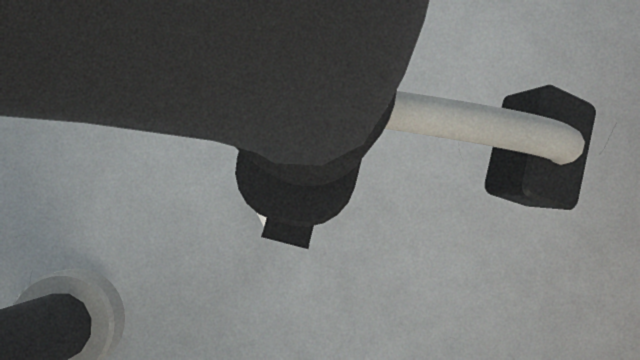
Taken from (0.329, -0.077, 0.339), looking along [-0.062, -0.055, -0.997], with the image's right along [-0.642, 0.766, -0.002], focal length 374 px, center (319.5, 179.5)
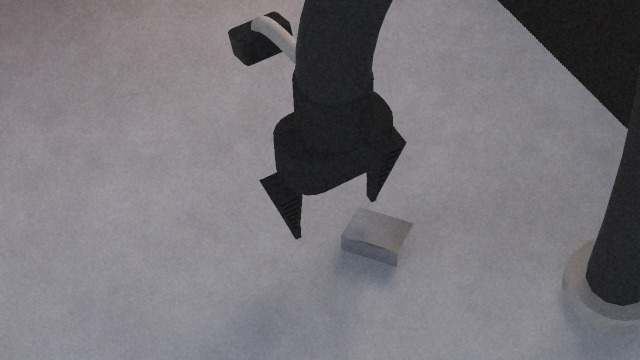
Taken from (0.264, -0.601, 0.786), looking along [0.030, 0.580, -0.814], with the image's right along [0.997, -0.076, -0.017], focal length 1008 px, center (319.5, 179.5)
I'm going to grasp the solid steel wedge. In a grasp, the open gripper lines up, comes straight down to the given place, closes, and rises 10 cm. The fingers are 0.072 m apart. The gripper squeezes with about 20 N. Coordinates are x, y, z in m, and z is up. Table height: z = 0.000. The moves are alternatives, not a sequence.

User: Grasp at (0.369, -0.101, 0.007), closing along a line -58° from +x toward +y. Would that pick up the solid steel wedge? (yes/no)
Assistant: no

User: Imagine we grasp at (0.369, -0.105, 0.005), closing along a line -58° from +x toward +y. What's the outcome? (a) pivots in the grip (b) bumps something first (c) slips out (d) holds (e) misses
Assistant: c
